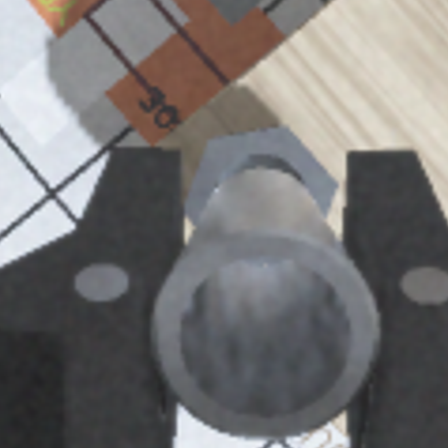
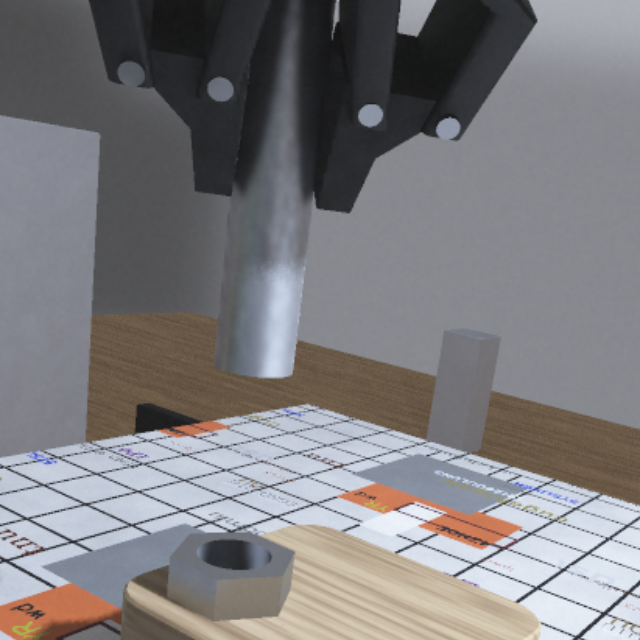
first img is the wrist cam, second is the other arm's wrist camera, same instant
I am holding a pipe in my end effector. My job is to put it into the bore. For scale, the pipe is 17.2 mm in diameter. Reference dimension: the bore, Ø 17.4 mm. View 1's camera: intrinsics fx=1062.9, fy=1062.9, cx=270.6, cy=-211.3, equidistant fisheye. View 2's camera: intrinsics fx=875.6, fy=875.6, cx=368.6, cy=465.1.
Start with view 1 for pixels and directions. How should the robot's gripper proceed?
It's lined up and straight, so push it straight in.
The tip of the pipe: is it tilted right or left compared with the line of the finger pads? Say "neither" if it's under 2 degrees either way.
neither
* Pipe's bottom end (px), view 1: (261, 224)
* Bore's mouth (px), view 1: (260, 198)
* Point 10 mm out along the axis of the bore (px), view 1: (260, 203)
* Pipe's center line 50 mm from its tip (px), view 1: (263, 277)
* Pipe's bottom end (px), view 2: (253, 368)
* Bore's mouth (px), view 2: (234, 554)
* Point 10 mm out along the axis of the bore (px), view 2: (238, 514)
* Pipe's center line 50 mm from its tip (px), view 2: (278, 126)
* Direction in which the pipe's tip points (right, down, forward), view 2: [-0.14, 0.95, 0.29]
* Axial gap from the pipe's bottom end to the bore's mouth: 44.3 mm
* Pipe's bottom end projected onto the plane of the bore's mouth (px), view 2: (234, 554)
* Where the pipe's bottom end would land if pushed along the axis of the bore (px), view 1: (260, 199)
